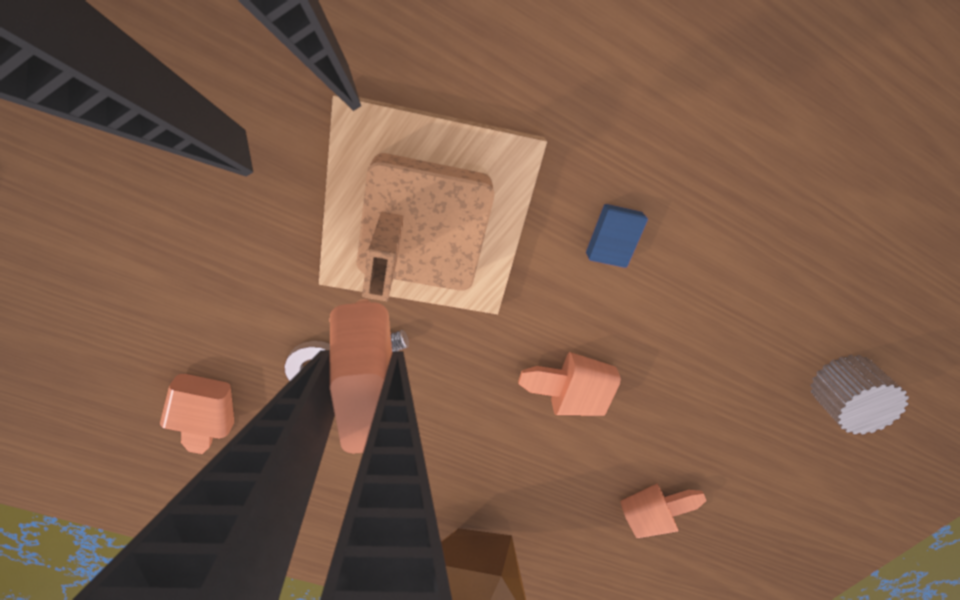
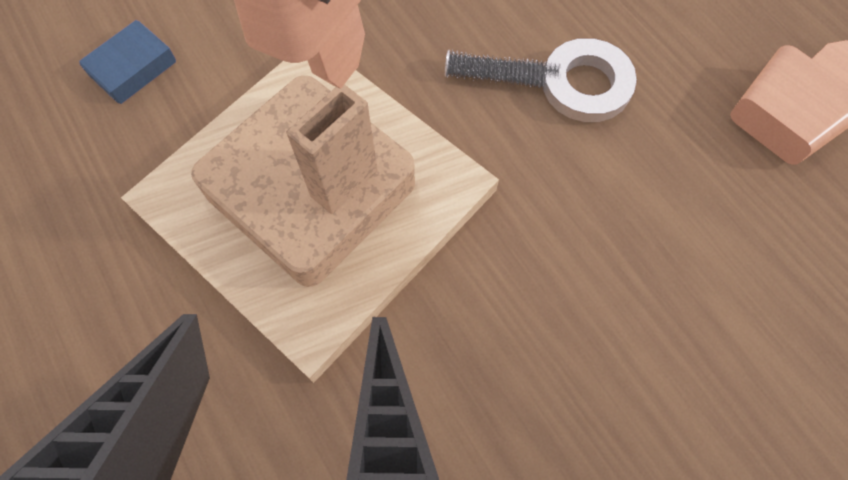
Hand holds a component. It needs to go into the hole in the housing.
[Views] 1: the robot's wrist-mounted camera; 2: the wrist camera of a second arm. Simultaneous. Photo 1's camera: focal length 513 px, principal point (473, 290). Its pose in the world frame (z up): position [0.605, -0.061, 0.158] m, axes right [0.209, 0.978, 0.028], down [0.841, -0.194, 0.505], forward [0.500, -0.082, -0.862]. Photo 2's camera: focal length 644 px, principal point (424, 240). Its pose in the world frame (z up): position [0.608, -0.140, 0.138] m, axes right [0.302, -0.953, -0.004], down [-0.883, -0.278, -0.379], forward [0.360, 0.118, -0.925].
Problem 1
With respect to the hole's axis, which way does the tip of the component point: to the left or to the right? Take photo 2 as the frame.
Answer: Right
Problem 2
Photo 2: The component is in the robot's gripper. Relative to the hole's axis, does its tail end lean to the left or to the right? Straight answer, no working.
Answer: Left
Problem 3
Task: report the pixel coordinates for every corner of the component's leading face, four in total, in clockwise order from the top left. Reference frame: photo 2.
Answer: (350, 62), (358, 65), (340, 88), (332, 85)
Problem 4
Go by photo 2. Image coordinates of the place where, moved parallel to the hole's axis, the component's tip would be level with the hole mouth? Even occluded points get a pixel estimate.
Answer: (351, 104)
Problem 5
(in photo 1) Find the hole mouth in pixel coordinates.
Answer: (378, 276)
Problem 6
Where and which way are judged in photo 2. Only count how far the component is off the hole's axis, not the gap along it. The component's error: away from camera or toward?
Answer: Away from the camera.
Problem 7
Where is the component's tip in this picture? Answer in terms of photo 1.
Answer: (365, 308)
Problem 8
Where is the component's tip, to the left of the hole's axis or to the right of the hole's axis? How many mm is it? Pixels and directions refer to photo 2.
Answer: Right, 5.2 mm
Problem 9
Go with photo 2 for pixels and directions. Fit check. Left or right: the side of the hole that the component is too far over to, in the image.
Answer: Right
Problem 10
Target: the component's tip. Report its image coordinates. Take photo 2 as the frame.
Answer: (345, 75)
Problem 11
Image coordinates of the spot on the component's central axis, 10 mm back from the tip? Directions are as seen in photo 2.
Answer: (333, 36)
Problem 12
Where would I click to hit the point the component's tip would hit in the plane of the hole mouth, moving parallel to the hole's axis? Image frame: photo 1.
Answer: (370, 290)
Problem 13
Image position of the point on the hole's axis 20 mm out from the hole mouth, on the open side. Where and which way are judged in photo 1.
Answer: (367, 314)
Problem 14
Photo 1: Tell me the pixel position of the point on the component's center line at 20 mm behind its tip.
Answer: (363, 353)
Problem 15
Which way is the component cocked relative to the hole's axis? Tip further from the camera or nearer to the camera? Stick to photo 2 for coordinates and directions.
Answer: Nearer
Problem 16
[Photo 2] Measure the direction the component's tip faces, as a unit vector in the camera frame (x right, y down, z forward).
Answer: [0.10, 0.46, 0.88]
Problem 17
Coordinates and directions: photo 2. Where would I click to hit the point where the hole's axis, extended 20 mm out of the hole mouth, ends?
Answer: (310, 51)
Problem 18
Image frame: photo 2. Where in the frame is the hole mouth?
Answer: (327, 116)
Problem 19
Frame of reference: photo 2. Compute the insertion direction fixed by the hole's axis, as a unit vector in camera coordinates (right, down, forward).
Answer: [0.00, 0.38, 0.93]
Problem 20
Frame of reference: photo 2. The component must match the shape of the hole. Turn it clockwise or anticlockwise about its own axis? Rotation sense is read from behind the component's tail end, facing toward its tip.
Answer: Clockwise
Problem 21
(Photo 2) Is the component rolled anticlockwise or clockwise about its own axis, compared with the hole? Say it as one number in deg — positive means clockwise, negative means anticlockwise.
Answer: -12
